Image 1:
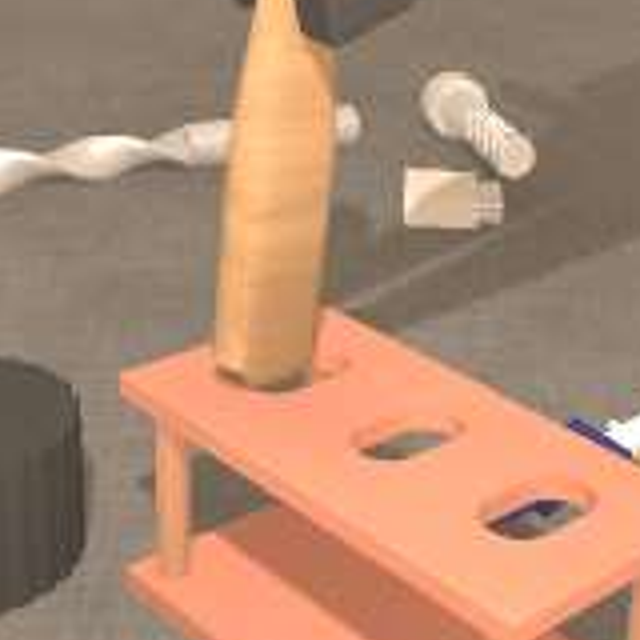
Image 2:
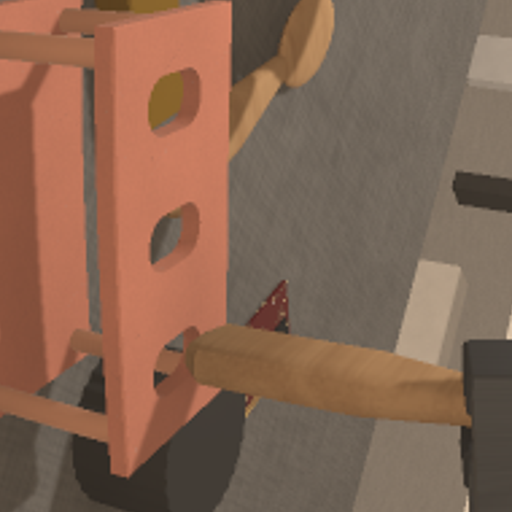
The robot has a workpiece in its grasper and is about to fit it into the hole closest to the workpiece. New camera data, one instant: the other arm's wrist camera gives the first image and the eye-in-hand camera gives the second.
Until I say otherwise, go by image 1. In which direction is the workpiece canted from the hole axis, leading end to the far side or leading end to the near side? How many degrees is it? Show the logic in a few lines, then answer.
If it were straight, the workpiece would be seen about 63° from end-on
It's seen about 62° from end-on
Its tail end leans 63 - 62 = 1° to the near side, so its leading end points to the far side
So: 1° to the far side
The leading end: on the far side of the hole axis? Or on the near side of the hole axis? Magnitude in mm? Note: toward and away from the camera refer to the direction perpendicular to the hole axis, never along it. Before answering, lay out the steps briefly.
Image 1: leading end at [262, 374], hole at [295, 369]
Image 2: leading end at [197, 350], hole at [177, 361]
Let g be the gap along the axis, d the offset away from image 1's camera, and s the offset to the right in image 1
s ≈ -5.0 mm
In image 1 it looks -0.9 mm out along the axis: 0.89 g + 0.45 d + 0.01 s = -0.9
In image 2 it looks -3.0 mm across the axis (down is positive): 0.99 d - 0.17 s = -3.0
Solving: g = 1.0 mm, d = -3.9 mm
So: 3.9 mm to the near side
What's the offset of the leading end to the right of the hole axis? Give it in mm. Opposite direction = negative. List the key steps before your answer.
Leading end at [262, 374], hole at [295, 369]
Gap along the axis ≈ 1.0 mm
Pushed straight in, it lands at [261, 380]
Its miss has a component of 32.9 px left
Scale that way ≈ 6.65 px/mm
Offset = 32.9 / 6.65 = 4.9 mm
So: -4.9
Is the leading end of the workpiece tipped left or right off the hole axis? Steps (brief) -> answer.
Leading end at [262, 374]
50 mm back along its center line: [291, 49]
If it were straight, that would be at [267, 46]
The difference has a component of 24.2 px right
At about 7.42 px/mm, that's 24.2 / 7.42 = 3.3 mm
Its tail end leans asin(3.3 / 50) = 4° that way, so its leading end points left
So: Left
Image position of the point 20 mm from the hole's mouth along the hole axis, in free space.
[298, 248]
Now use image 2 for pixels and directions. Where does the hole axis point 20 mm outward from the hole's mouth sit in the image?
[273, 383]
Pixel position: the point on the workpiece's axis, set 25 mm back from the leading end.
[313, 372]
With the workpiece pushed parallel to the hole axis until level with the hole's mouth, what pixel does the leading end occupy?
[193, 349]
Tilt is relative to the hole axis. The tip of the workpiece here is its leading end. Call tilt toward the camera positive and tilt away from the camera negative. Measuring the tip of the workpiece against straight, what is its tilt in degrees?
-4°
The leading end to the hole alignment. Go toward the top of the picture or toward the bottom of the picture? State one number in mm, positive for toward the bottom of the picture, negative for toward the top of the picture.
3.0
